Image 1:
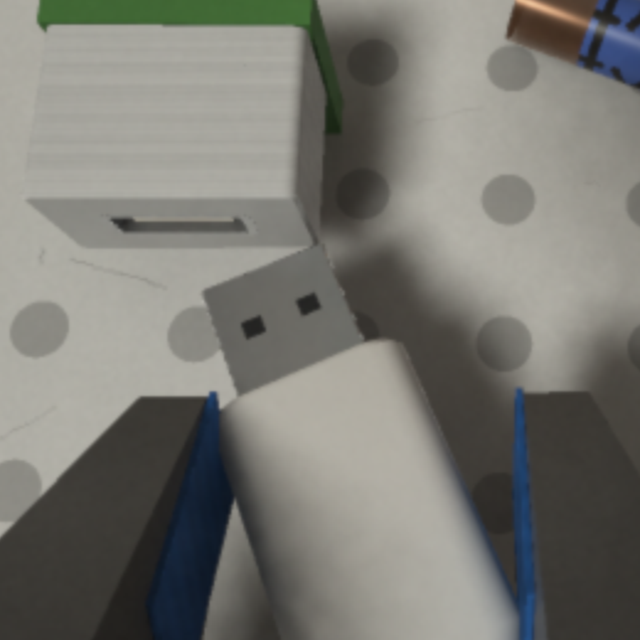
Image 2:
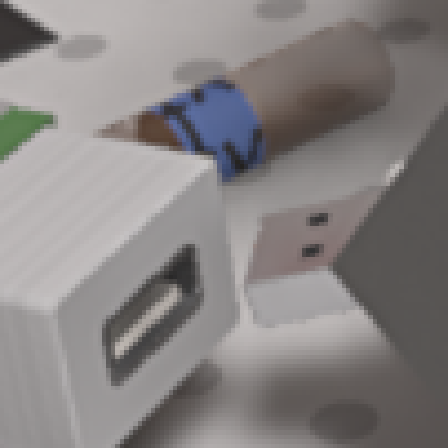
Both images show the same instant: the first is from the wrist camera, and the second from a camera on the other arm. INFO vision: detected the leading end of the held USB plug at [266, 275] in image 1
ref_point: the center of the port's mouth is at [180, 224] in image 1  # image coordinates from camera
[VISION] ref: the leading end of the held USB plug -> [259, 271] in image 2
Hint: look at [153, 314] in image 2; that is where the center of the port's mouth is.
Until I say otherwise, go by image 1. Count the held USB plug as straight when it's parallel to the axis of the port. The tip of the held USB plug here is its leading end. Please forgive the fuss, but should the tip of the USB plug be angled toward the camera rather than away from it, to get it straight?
Yes
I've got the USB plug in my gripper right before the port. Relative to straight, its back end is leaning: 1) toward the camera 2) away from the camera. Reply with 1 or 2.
1
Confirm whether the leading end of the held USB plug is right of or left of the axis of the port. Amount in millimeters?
Right, 8.3 mm
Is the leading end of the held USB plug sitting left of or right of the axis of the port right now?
Right
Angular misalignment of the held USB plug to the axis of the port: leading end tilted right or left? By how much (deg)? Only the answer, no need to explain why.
Left, 20.6 degrees
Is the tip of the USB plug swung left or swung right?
It's swung left.
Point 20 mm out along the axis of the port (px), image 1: [160, 436]
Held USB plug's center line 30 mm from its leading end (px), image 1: [382, 571]
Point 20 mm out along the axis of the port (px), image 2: [363, 362]
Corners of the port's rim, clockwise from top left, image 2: [107, 329], [189, 251], [197, 299], [117, 378]
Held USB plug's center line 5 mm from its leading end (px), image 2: [315, 259]
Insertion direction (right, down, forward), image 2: [-0.88, -0.20, 0.44]
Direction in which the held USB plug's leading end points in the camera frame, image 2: [-0.96, 0.20, 0.21]
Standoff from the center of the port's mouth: 5.1 mm
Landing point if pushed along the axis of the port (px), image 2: [208, 260]
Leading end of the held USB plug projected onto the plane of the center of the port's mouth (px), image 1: [269, 224]
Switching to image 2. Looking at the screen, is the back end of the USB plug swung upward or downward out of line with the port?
upward
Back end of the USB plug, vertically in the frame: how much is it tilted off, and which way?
23.9°, up
